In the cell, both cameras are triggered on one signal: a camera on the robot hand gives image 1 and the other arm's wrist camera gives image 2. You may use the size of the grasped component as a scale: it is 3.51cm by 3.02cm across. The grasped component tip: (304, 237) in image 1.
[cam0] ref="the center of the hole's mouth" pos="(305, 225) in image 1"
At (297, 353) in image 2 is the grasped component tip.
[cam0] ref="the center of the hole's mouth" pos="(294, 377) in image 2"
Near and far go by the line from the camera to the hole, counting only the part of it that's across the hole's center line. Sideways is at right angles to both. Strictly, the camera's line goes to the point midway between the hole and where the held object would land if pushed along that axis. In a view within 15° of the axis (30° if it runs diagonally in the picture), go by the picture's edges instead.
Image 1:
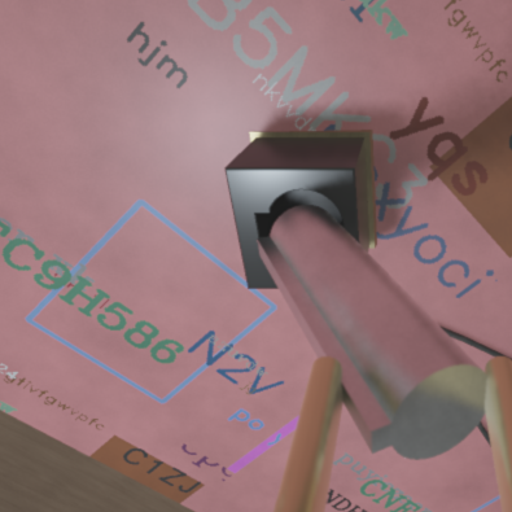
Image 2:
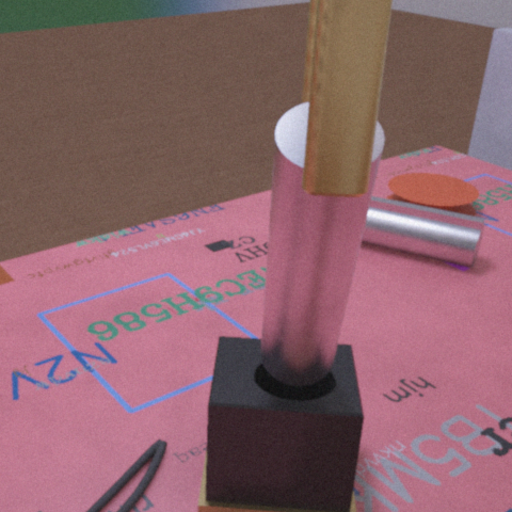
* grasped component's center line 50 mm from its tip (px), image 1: (347, 291)
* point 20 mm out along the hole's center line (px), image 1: (296, 245)
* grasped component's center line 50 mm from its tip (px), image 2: (308, 280)
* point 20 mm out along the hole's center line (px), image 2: (298, 335)
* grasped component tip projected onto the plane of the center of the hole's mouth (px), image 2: (294, 379)
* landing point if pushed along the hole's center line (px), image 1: (310, 225)
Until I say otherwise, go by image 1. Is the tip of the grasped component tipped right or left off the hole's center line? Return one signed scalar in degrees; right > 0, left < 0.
-25
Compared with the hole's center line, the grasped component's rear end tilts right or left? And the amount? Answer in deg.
right, 25 deg
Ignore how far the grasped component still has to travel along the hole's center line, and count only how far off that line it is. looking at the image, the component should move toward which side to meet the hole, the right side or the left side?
the left side
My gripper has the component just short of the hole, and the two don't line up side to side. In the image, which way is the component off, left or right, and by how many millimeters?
Right, 1.8 mm
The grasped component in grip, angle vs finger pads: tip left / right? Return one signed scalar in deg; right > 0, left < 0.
-28
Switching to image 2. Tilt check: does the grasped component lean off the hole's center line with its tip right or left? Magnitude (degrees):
left, 2 deg
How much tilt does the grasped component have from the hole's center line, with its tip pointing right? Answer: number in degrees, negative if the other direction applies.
-2
